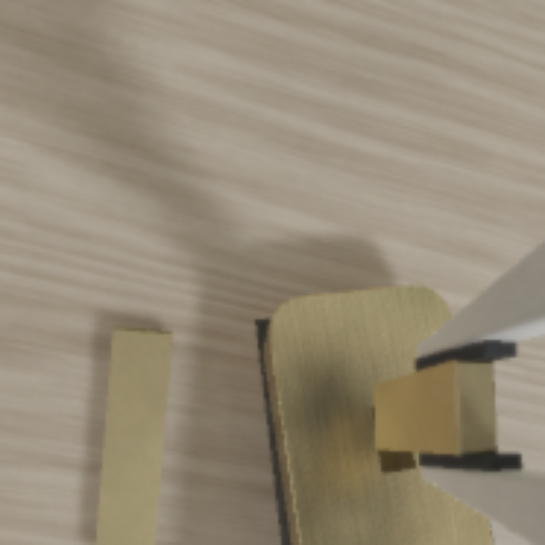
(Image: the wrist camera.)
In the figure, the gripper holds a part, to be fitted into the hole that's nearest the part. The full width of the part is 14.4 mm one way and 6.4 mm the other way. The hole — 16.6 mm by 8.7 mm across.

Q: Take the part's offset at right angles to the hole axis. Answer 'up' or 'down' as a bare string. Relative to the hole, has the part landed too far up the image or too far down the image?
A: up
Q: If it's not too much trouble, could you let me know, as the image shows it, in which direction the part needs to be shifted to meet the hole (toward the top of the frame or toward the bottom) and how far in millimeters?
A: Toward the bottom of the frame, 2.7 mm
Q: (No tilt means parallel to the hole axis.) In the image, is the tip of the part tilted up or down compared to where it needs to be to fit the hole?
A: up
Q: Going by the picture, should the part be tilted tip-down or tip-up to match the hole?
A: tip-down
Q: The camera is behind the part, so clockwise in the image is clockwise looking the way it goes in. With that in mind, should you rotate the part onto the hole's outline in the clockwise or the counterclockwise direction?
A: Rotate it in the counterclockwise direction.
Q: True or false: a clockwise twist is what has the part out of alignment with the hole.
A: True
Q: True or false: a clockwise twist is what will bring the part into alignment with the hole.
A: False
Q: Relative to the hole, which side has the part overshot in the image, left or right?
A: Left
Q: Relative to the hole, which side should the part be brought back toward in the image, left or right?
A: Right
